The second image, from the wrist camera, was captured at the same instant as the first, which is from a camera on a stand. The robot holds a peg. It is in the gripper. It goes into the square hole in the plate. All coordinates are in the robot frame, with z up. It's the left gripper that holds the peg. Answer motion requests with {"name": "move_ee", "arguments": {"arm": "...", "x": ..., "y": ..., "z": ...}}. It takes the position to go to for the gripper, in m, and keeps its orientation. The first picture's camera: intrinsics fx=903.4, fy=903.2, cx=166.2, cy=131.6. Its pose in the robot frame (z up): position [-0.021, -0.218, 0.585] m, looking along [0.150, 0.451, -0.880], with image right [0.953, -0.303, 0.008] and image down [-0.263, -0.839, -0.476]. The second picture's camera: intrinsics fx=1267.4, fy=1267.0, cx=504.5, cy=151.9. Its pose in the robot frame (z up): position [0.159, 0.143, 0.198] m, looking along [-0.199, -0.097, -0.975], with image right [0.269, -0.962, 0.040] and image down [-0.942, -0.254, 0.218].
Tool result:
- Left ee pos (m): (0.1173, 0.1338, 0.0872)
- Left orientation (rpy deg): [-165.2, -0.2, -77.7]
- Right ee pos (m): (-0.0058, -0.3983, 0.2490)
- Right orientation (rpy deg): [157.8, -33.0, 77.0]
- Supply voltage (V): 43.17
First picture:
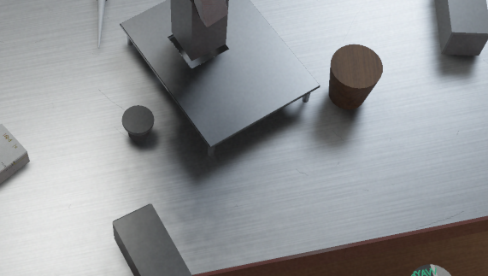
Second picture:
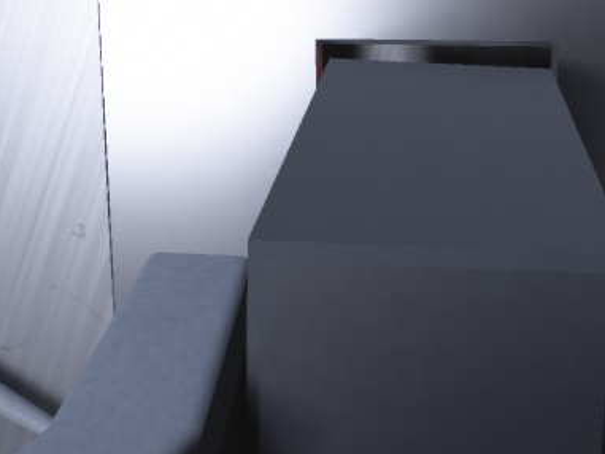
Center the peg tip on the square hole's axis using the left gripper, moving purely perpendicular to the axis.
{"name": "move_ee", "arguments": {"arm": "left", "x": 0.1173, "y": 0.1338, "z": 0.0872}}

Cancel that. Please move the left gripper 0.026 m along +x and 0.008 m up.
{"name": "move_ee", "arguments": {"arm": "left", "x": 0.1433, "y": 0.1338, "z": 0.0952}}
